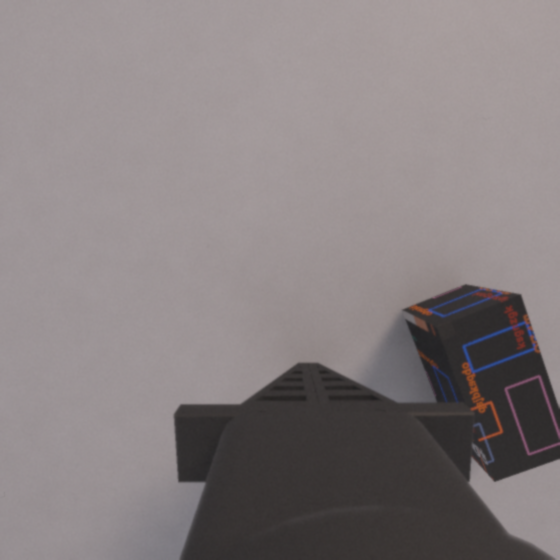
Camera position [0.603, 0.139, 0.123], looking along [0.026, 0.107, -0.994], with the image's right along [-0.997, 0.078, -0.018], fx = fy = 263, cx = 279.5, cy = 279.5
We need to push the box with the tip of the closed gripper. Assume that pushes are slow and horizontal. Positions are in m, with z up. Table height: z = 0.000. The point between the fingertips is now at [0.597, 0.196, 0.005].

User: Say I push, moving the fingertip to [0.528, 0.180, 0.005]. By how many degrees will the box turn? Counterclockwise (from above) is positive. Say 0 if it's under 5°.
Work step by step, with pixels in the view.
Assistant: The push goes from [307, 373] to [456, 328].
In the view, it goes mostly right.
The center of mass is at [478, 373]. Projected to the push's height, it's at [463, 364].
The push's line passes above the center of mass.
Pushing right, above the center of mass, turns it clockwise.
Answer: -48
